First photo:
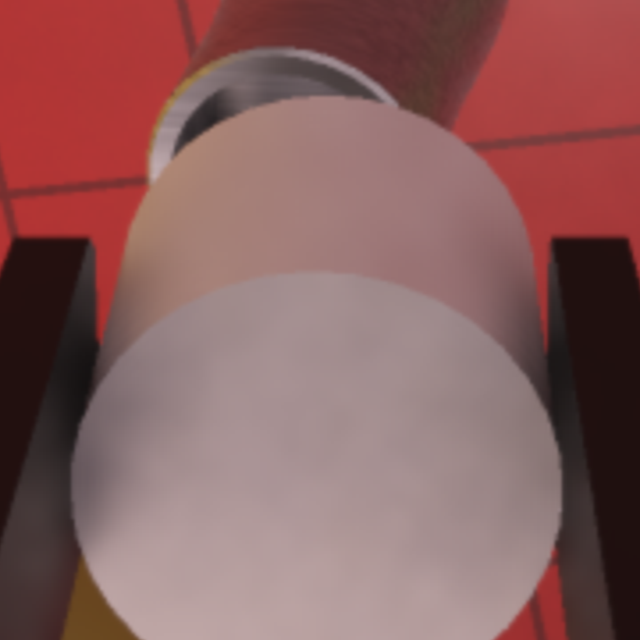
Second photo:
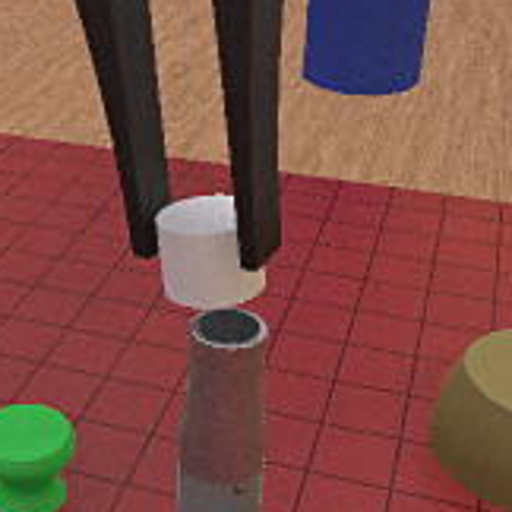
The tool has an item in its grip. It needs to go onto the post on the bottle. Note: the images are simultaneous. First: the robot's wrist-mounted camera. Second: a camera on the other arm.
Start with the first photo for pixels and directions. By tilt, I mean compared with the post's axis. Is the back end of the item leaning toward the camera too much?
Yes
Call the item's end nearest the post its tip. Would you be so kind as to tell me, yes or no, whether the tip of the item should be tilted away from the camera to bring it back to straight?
No
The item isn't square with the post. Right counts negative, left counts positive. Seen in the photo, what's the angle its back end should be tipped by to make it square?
8°
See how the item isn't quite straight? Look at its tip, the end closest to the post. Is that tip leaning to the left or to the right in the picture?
Left
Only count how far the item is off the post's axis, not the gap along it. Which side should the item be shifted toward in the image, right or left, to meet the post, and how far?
Left, 3.8 mm
